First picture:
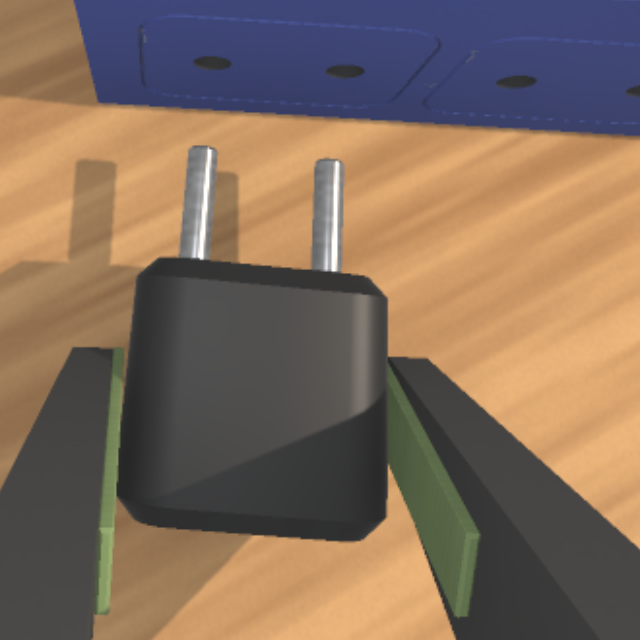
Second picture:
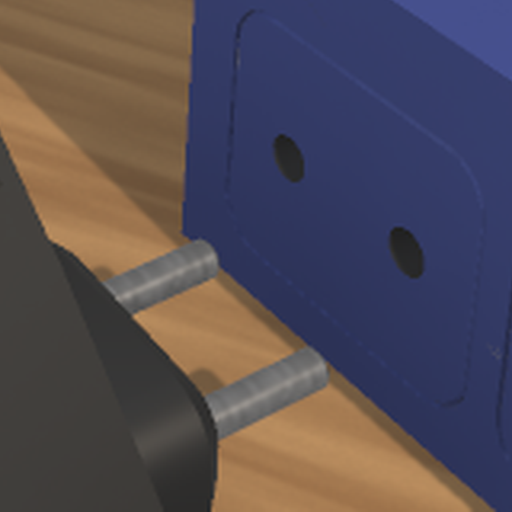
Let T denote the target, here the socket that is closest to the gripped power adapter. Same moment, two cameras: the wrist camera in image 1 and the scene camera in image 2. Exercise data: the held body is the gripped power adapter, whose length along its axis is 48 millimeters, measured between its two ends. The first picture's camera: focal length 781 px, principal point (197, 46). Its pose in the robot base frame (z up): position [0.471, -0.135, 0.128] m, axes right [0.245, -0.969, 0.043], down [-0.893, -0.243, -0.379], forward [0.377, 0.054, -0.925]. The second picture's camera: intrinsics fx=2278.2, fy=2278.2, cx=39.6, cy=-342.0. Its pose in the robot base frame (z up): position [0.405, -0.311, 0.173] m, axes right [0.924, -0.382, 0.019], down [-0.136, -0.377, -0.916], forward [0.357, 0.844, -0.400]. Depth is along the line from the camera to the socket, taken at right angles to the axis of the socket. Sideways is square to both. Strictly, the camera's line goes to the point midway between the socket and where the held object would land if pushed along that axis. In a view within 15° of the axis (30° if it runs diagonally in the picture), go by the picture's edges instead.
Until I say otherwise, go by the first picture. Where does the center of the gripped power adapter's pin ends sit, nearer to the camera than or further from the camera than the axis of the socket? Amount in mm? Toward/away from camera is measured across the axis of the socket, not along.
Further, 10 mm

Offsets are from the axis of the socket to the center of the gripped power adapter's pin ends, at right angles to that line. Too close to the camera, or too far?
Too far.

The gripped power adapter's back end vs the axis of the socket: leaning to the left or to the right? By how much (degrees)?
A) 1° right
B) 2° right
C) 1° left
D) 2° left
D

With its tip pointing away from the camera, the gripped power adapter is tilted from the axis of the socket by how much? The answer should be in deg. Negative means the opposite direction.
-3

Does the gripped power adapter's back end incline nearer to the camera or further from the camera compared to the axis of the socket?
Further

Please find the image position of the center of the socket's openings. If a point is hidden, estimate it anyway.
(278, 67)

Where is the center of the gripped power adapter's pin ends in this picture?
(266, 154)

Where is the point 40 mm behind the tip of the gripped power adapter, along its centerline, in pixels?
(249, 453)

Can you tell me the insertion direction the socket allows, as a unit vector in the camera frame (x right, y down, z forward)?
[0.05, -0.92, 0.38]

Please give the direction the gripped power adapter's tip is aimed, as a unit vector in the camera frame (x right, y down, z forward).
[0.09, -0.94, 0.33]

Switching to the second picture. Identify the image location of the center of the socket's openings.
(345, 204)

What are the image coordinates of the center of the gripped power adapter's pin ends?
(263, 309)

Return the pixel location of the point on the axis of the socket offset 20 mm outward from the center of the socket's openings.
(195, 269)

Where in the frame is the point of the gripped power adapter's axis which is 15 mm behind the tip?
(145, 364)

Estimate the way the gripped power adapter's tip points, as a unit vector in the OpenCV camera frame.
[0.85, -0.24, 0.47]

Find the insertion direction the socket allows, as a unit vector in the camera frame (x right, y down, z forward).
[0.83, -0.21, 0.52]

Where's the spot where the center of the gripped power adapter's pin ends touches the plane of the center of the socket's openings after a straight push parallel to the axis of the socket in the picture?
(337, 276)

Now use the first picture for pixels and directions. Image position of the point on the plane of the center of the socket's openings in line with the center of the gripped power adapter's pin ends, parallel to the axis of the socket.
(267, 89)

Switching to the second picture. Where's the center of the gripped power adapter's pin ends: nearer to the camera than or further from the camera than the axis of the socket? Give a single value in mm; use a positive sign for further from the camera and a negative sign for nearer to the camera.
+7

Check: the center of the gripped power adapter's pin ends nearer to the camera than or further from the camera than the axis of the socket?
Further

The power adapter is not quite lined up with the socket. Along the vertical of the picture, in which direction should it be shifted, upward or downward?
Upward
